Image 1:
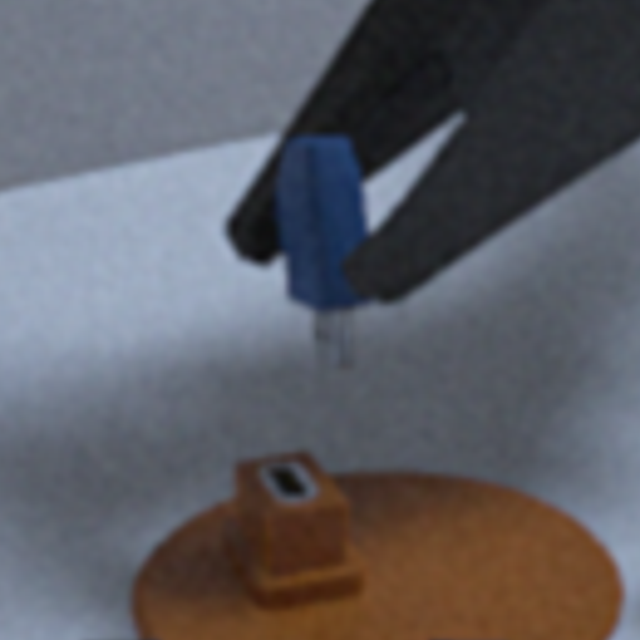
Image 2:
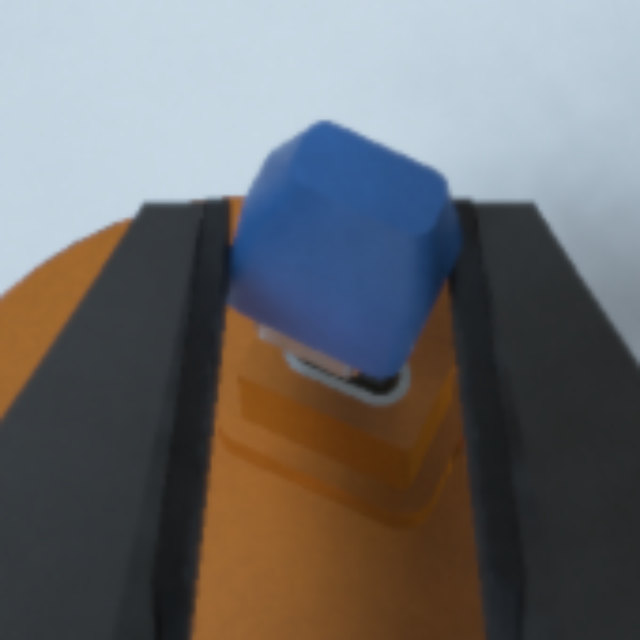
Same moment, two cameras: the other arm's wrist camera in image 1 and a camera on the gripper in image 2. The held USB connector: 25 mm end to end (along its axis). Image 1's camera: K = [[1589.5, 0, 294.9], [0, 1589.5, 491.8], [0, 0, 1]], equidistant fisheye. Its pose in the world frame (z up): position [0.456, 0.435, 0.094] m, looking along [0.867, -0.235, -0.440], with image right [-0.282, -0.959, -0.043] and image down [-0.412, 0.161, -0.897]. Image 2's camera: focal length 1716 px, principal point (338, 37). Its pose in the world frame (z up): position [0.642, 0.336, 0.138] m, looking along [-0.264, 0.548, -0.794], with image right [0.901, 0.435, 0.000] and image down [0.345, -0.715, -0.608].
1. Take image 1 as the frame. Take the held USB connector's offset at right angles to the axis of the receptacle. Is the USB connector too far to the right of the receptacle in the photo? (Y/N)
Y
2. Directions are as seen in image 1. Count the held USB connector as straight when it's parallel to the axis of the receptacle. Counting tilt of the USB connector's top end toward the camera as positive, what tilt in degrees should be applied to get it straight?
10°
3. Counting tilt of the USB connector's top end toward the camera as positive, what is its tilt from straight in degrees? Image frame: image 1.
-10°
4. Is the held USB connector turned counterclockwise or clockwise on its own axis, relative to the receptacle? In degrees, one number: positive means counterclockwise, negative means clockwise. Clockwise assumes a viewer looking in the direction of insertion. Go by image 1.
2
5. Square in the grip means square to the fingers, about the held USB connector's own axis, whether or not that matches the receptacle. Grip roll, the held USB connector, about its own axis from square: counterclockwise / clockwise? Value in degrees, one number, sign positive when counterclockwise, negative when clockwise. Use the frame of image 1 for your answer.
-24
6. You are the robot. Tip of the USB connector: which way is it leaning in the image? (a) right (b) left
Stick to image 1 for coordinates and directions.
a
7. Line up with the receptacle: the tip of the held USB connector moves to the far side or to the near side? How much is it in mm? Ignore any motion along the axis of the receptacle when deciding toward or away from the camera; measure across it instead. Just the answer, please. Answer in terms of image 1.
near side, 2 mm
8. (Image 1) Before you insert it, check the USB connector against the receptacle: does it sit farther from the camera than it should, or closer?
Farther
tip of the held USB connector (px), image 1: (336, 363)
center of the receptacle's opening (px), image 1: (287, 481)
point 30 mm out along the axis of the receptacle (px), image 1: (275, 232)
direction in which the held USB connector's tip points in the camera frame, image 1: [0.09, 0.95, 0.28]
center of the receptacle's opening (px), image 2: (346, 362)
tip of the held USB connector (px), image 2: (308, 344)
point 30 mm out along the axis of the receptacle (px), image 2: (348, 152)
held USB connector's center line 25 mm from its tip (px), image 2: (368, 179)
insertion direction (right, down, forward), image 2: [0.00, 0.61, 0.79]
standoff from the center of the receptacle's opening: 14 mm
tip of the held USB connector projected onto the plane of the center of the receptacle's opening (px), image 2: (310, 427)
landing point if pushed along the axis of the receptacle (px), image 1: (339, 473)
